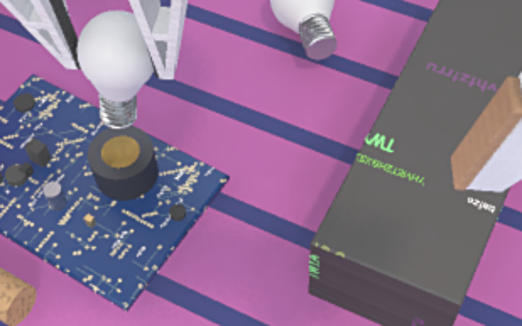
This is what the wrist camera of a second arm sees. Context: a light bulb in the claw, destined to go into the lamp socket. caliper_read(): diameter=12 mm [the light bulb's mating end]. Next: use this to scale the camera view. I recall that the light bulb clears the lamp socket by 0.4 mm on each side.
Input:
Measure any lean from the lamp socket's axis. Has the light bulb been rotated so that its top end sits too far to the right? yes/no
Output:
yes
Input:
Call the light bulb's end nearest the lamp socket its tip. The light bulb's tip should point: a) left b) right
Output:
b
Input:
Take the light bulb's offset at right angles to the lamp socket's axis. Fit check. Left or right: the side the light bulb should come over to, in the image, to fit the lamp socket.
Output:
Left
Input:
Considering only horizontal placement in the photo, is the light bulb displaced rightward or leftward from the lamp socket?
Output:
It's displaced rightward.
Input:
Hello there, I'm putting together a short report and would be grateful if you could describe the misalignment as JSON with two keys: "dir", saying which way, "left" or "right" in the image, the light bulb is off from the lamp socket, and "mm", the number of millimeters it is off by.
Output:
{"dir": "right", "mm": 2.5}
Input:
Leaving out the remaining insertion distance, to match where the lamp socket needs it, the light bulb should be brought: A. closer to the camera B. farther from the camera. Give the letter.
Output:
A
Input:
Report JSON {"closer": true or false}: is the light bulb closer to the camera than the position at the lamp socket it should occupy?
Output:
{"closer": false}
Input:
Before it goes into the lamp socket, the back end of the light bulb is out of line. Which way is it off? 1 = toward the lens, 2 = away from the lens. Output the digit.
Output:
2
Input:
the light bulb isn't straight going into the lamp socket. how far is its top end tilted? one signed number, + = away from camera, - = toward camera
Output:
+6.6°
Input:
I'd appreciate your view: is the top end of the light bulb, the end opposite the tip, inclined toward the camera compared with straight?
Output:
No
